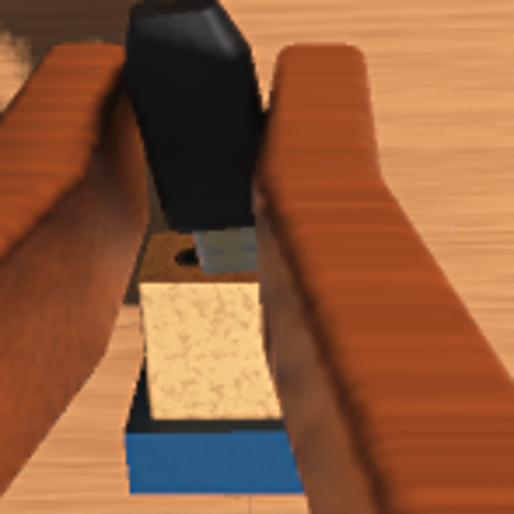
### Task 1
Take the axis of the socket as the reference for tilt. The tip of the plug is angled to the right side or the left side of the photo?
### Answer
It is angled to the right side.
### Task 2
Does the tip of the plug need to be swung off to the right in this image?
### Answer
No.
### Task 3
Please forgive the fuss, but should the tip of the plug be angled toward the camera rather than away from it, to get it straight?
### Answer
Yes
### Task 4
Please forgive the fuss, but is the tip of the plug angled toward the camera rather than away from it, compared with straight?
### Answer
No
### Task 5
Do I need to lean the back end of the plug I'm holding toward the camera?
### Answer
No.
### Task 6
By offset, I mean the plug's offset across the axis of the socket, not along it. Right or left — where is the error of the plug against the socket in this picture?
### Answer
Right
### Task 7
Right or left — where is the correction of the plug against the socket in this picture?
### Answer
Left
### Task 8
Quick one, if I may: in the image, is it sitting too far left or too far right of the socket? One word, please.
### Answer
right
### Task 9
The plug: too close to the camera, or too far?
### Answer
Too close
